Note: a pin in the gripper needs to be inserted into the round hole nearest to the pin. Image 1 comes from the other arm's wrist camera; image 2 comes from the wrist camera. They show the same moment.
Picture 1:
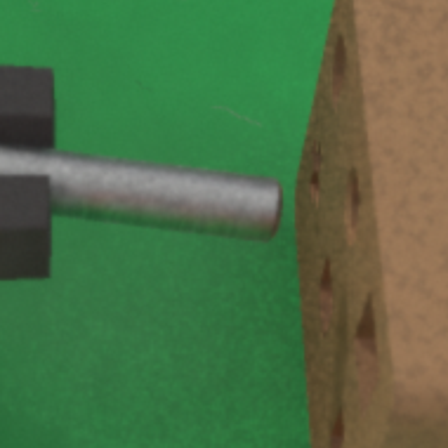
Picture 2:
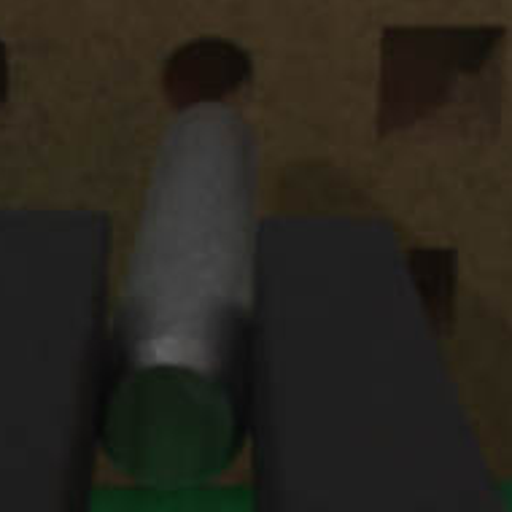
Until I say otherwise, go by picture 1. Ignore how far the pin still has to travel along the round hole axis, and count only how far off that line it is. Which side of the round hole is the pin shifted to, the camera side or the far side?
The far side, 1.0 mm.

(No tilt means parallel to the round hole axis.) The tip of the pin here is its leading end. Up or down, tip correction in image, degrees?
Up 6°

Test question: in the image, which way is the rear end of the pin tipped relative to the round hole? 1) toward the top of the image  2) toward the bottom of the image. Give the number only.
1

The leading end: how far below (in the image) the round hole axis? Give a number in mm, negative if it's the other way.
+0.8

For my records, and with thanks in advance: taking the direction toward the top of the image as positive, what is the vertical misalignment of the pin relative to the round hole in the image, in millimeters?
-0.8 mm

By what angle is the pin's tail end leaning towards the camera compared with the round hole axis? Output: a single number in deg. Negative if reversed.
+3
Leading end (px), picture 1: (277, 211)
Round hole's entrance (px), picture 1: (351, 205)
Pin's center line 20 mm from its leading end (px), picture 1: (133, 192)
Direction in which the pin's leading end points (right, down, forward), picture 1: [0.99, 0.12, 0.07]
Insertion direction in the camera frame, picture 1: [1.00, 0.01, 0.00]
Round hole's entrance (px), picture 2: (210, 85)
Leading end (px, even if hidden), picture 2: (211, 146)
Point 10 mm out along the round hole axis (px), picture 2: (210, 132)
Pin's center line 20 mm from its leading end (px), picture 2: (195, 249)
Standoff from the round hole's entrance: 10.0 mm
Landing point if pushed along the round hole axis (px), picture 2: (210, 97)
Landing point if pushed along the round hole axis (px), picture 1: (350, 212)
